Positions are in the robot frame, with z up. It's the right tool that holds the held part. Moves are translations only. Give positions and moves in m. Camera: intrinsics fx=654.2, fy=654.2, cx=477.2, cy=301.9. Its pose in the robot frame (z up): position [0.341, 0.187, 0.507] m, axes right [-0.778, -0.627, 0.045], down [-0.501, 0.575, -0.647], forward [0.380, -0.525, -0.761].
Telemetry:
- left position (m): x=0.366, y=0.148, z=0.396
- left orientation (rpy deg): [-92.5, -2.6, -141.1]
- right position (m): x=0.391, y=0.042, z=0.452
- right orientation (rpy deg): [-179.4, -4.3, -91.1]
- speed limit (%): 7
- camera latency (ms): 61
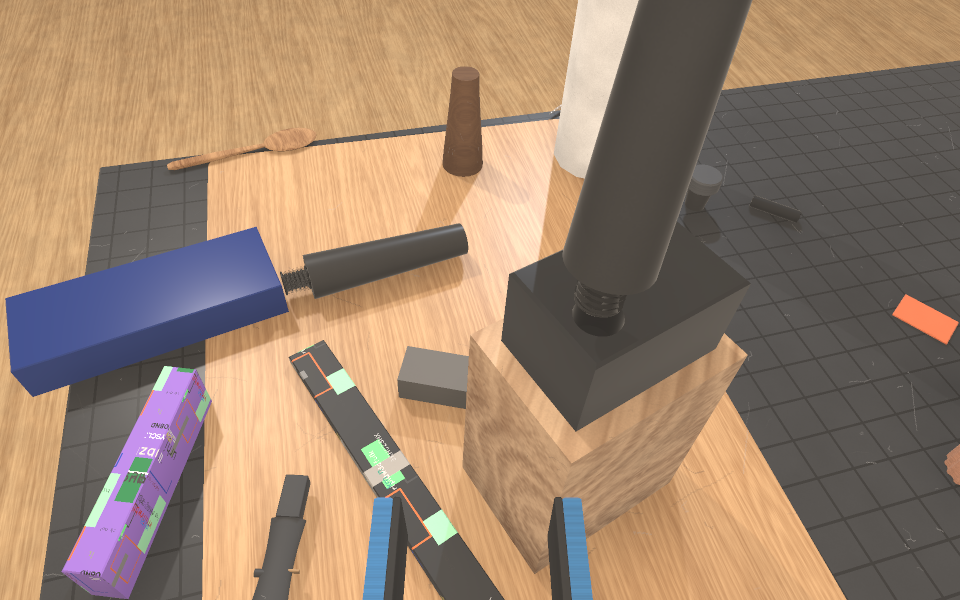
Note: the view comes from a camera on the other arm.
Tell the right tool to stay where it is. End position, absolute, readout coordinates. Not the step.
x=0.391, y=0.042, z=0.452
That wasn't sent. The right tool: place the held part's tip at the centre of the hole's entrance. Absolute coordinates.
x=0.391, y=0.037, z=0.440
